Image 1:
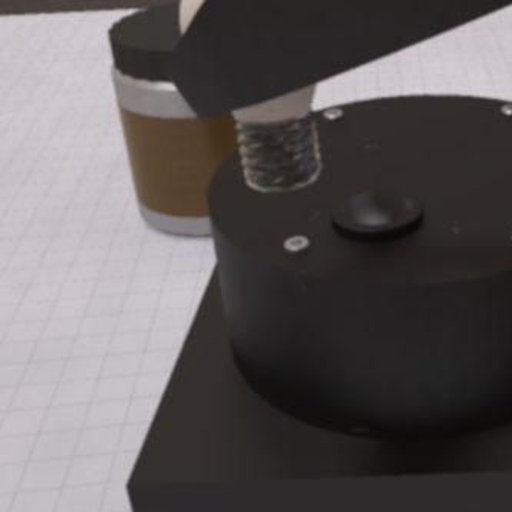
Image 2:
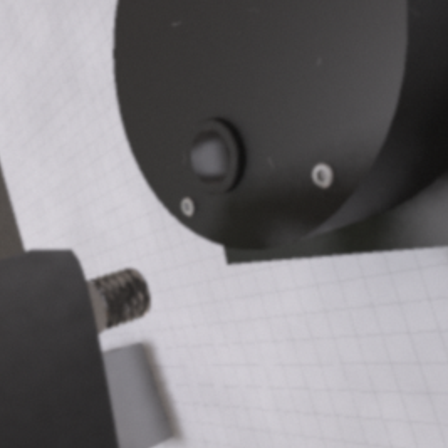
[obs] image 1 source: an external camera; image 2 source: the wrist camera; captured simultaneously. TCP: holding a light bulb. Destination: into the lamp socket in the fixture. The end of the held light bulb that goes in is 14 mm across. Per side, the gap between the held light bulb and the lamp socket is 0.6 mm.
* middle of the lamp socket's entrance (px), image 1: (376, 207)
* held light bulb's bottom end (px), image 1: (284, 175)
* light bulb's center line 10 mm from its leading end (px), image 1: (276, 126)
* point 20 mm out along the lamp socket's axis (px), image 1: (370, 124)
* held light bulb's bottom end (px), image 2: (137, 291)
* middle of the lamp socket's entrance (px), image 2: (209, 157)
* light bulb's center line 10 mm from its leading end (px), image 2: (105, 302)
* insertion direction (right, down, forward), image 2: [0.82, -0.21, 0.54]
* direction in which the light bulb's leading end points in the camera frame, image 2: [0.83, -0.22, 0.51]
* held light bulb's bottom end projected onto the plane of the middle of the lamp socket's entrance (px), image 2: (203, 270)
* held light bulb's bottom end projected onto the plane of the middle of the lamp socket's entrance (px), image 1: (297, 284)
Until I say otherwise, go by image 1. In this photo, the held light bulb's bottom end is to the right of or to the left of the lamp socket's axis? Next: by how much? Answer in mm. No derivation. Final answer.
left, 17.5 mm
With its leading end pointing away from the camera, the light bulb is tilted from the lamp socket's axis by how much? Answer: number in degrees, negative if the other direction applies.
0
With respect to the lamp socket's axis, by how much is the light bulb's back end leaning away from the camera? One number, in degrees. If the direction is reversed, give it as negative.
0
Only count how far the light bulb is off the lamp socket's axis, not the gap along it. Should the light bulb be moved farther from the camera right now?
Yes
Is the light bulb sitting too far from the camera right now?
No
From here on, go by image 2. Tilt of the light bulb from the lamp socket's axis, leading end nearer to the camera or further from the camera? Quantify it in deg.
nearer, 2°
